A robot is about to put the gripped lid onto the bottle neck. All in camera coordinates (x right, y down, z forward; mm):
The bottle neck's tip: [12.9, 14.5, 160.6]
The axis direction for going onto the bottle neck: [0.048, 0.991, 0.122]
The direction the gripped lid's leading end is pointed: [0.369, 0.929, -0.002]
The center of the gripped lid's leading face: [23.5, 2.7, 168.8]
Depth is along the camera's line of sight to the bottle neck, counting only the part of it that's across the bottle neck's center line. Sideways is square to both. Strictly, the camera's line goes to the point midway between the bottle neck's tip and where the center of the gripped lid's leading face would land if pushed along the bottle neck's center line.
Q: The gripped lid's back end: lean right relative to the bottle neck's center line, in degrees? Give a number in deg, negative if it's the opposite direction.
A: -20
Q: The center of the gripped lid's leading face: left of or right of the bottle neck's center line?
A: right
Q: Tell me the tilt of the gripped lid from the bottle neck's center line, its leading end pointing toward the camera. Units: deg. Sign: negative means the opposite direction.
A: +5
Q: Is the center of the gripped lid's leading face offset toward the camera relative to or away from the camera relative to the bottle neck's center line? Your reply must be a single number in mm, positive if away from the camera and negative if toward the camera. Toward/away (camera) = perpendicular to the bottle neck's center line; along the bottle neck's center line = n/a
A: +10.7
